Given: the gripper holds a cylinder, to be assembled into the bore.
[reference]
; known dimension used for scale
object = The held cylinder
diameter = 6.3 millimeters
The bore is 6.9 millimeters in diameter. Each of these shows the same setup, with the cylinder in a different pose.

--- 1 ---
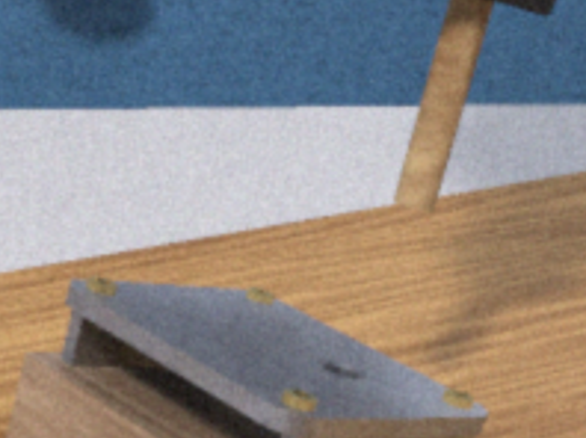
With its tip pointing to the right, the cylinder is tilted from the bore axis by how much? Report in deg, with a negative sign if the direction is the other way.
+2
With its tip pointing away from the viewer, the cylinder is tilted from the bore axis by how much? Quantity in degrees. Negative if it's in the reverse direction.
-5
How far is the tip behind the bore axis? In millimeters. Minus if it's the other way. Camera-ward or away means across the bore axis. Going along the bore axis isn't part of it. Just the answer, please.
+1.1
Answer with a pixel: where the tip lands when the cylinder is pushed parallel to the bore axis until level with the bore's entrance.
(360,373)
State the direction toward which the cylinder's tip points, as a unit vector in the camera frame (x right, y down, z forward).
[-0.24, 0.92, 0.32]

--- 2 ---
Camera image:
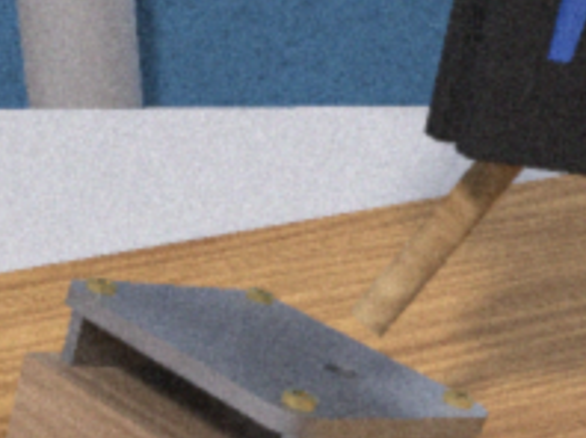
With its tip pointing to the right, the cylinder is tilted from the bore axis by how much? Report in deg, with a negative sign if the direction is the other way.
-23
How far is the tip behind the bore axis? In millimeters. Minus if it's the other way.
-4.0
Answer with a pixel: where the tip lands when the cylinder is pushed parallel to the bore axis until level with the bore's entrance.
(349,377)
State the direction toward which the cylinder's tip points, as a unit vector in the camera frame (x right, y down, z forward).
[-0.61, 0.71, 0.35]

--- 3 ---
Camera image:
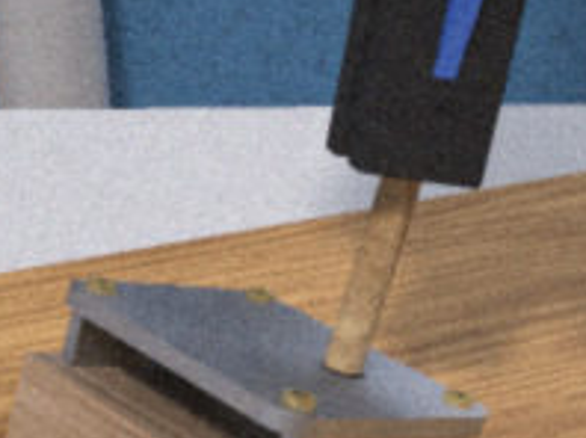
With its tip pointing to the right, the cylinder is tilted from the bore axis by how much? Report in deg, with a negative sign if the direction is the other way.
0
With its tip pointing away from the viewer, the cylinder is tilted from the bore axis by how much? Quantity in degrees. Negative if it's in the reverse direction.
0
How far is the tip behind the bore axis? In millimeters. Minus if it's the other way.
0.0
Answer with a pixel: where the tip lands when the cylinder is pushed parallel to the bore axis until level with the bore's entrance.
(342,369)
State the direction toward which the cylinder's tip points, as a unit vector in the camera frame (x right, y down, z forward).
[-0.25, 0.88, 0.41]

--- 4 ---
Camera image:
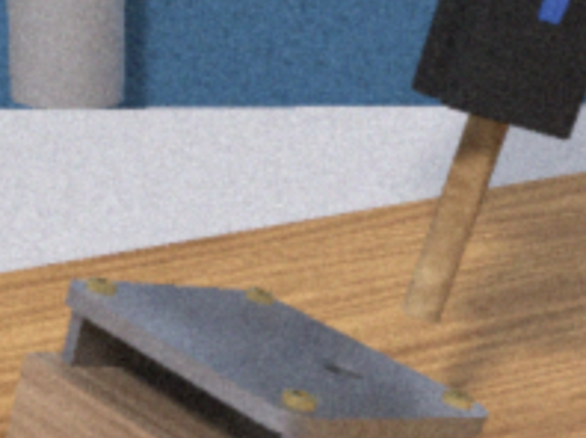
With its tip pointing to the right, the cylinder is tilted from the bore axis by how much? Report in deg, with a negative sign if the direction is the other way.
-1
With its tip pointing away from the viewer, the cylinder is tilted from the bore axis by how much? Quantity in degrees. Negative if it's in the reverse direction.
+2
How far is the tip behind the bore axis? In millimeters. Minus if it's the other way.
+3.8
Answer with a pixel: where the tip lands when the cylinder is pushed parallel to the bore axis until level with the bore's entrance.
(398,380)
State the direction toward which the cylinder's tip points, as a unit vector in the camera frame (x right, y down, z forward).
[-0.27, 0.86, 0.43]

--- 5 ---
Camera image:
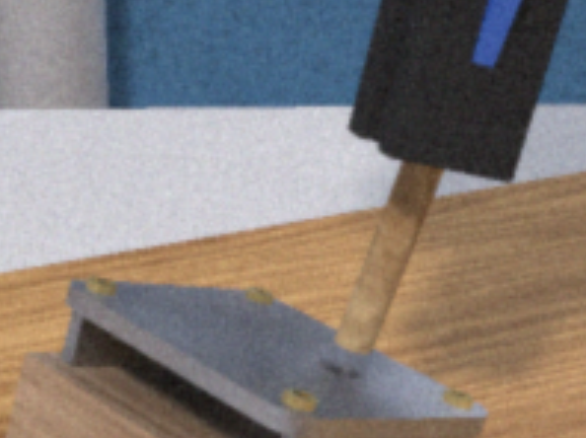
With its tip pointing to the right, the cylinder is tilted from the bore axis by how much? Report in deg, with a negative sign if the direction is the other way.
-4
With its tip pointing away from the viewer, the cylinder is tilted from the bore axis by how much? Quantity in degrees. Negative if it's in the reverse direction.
+9
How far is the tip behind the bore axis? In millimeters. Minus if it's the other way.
+1.4
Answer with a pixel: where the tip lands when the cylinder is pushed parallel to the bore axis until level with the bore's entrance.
(346,368)
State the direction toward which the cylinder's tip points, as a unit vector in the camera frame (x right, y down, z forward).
[-0.28, 0.79, 0.54]

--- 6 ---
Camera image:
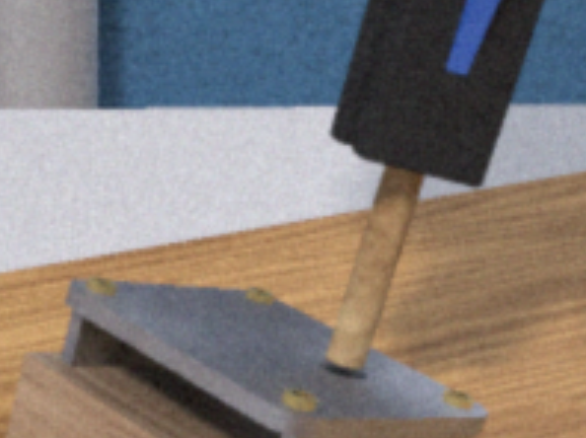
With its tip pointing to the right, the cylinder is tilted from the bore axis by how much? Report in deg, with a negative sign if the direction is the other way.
0
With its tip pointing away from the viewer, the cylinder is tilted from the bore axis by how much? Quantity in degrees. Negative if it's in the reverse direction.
0
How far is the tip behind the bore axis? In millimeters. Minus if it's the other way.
0.0
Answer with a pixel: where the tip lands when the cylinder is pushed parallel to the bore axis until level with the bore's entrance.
(342,369)
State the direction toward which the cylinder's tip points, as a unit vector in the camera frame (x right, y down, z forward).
[-0.25, 0.88, 0.40]

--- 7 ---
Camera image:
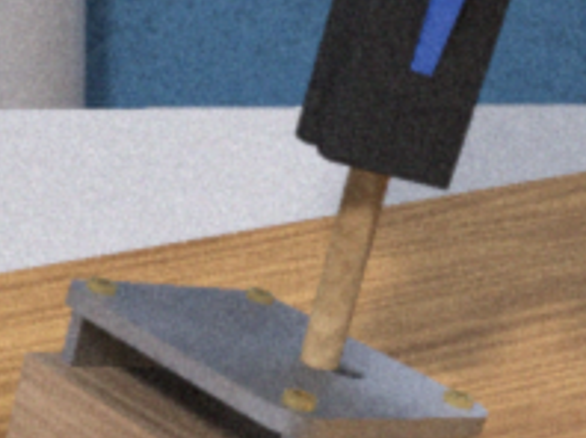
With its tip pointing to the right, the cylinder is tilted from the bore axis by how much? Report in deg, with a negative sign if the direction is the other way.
+2
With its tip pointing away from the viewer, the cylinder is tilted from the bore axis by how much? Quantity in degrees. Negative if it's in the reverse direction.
+4
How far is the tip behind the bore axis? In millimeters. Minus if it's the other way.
-1.5
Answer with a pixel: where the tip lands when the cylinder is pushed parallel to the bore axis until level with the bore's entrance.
(318,364)
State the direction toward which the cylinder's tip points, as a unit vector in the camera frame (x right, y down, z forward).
[-0.21, 0.86, 0.46]

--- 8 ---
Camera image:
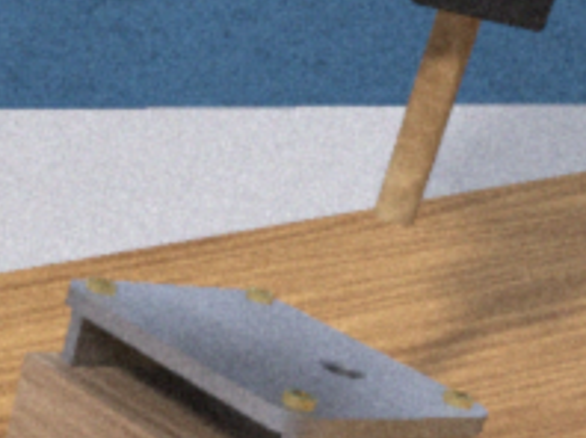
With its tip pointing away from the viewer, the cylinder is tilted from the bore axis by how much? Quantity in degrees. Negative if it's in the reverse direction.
+9
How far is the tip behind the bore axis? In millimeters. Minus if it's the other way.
-2.8
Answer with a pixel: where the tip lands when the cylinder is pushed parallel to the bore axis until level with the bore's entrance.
(344,374)
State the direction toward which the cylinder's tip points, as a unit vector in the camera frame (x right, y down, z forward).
[-0.23, 0.81, 0.54]
